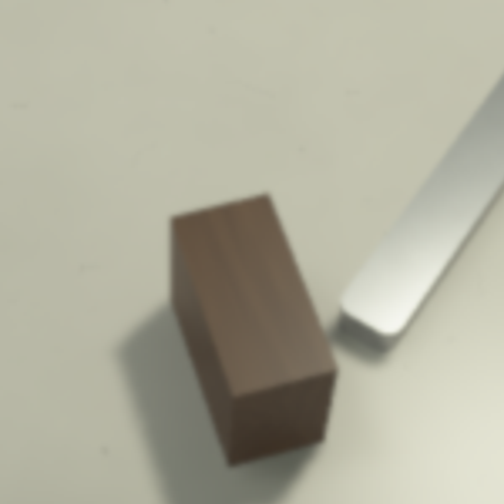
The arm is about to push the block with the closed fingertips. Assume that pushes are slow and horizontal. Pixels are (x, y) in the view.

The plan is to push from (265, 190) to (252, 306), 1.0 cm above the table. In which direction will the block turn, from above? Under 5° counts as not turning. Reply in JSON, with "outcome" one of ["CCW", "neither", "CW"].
{"outcome": "neither"}
